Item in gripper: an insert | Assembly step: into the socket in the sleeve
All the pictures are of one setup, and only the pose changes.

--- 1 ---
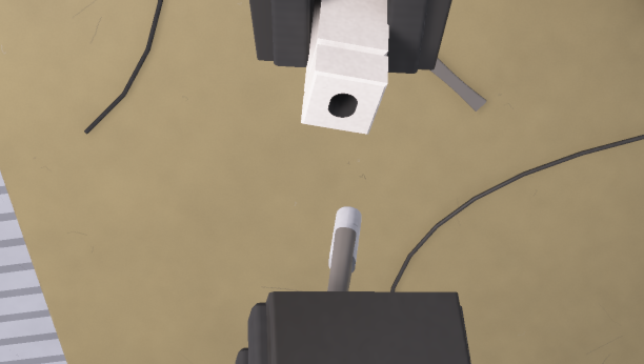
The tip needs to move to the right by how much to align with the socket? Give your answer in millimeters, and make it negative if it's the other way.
-1.8
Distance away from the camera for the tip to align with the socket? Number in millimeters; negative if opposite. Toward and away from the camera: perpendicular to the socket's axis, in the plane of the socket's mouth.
-1.4
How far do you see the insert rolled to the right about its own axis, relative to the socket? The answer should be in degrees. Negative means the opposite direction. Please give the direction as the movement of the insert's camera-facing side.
-10
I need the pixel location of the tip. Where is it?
[349, 217]
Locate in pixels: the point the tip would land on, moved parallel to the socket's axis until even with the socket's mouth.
[354, 112]
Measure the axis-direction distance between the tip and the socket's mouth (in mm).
19.6

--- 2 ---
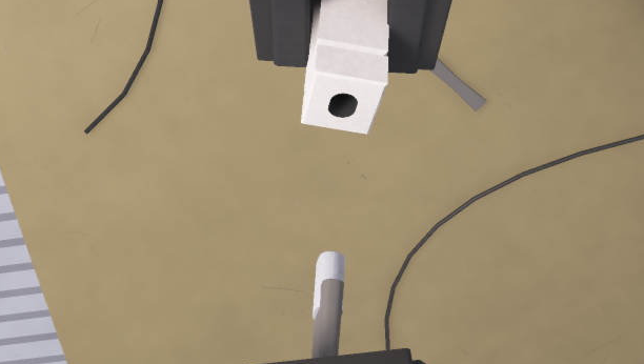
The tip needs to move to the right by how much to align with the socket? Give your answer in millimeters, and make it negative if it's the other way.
+0.3
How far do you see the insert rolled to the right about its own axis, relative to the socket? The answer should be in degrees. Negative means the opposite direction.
0
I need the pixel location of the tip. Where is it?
[330, 260]
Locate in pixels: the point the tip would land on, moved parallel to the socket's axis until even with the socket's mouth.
[340, 105]
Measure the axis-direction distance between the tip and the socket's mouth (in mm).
27.4

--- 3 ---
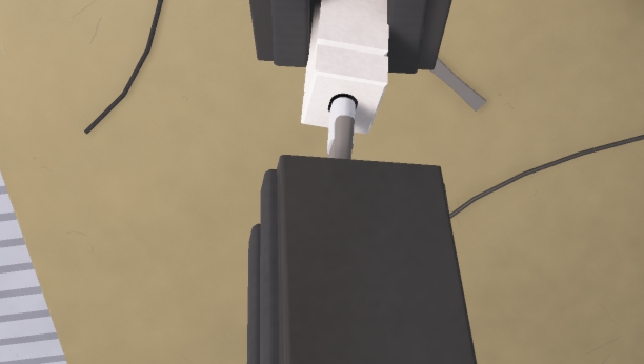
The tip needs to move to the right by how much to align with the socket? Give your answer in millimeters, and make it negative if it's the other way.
0.0
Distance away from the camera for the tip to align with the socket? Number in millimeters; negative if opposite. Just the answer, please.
0.0
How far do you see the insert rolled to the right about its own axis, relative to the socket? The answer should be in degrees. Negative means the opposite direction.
0
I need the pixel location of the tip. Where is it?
[342, 107]
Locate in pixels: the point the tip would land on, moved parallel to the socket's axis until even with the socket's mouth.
[342, 105]
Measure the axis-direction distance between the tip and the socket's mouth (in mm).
0.4
